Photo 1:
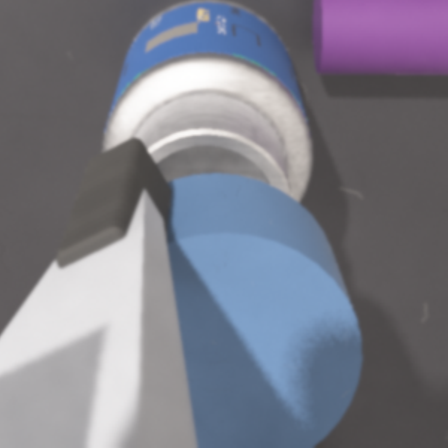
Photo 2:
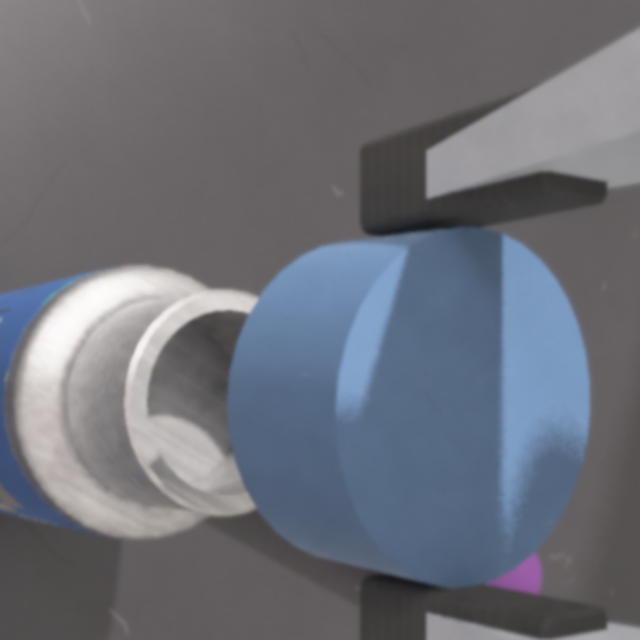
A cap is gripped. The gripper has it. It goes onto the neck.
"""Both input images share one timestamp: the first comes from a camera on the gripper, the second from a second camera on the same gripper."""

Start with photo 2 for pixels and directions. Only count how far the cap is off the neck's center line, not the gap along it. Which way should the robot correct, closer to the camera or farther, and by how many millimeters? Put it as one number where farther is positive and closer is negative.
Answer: -1 mm
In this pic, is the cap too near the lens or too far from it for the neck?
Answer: Too far
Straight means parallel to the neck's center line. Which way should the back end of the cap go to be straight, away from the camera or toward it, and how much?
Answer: Toward the camera, 2.5 degrees.
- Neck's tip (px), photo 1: [206, 211]
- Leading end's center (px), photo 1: [213, 286]
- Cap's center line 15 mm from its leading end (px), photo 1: [220, 346]
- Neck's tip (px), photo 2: [231, 402]
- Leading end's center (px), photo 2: [360, 401]
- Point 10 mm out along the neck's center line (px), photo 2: [273, 402]
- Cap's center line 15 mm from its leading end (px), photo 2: [455, 407]
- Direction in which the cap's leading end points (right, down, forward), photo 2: [-0.64, -0.04, 0.77]
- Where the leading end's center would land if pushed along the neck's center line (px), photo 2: [240, 402]
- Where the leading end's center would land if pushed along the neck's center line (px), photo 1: [213, 208]
